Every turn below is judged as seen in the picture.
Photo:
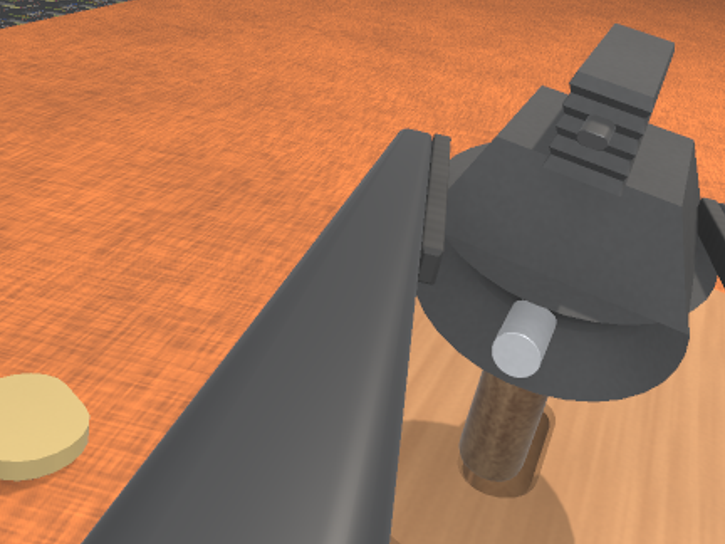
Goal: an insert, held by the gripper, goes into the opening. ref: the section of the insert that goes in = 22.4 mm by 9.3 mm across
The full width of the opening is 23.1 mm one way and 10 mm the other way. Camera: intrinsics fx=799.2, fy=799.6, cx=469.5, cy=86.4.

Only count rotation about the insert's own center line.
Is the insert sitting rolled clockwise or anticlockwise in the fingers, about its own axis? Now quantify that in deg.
19° clockwise
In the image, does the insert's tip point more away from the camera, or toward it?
away
